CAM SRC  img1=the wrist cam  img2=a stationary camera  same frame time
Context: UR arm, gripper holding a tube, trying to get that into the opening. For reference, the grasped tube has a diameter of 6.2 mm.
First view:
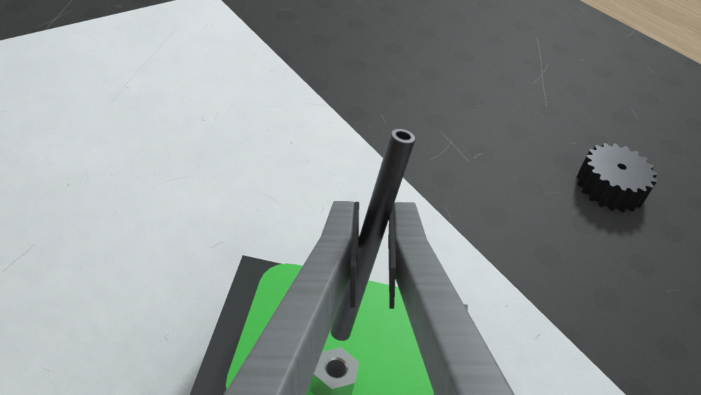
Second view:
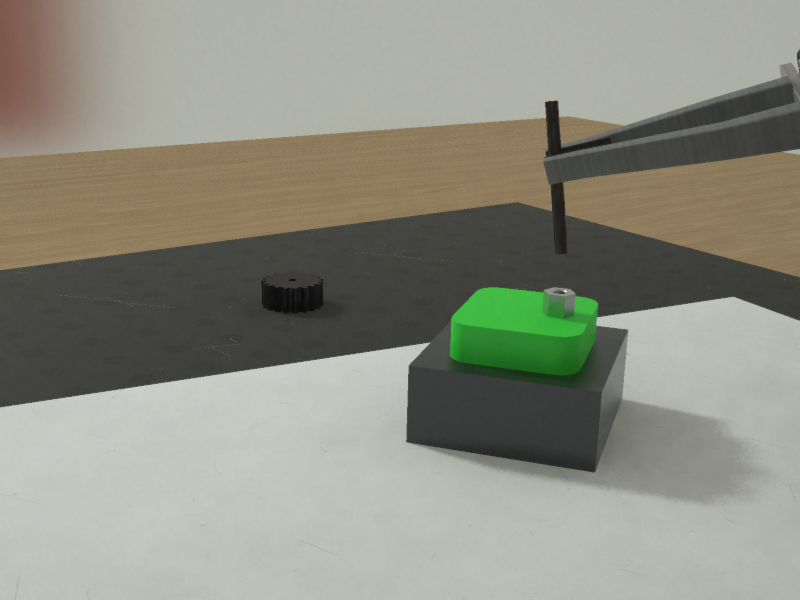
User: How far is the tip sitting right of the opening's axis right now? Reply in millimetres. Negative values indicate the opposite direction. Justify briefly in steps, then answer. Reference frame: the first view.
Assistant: Tip at (340, 332), opening at (336, 367)
Gap along the axis ≈ 19.4 mm
Pushed straight in, it lands at (333, 366)
Its miss has a component of 3.2 px left
Scale that way ≈ 3.1 px/mm
Offset = 3.2 / 3.1 = 1.0 mm
So: -1.0
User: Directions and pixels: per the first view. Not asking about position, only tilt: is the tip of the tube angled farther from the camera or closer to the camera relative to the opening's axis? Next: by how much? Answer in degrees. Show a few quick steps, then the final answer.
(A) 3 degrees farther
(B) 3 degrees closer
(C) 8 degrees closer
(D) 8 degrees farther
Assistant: If it were straight, the tube would be seen about 34° from end-on
It's seen about 42° from end-on
Its rear end leans 42 - 34 = 8° farther from the camera, so its tip points closer to the camera
So: C
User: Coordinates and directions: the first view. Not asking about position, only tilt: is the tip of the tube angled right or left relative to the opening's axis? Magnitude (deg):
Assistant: 4 degrees left
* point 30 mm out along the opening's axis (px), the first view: (347, 314)
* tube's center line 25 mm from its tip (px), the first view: (359, 274)
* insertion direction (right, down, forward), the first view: [-0.12, 0.69, 0.71]
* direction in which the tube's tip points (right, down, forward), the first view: [-0.22, 0.77, 0.60]
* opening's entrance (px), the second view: (559, 291)
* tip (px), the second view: (561, 253)
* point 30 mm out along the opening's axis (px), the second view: (563, 231)
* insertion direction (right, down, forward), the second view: [-0.03, 0.96, 0.28]
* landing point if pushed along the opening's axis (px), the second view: (558, 292)
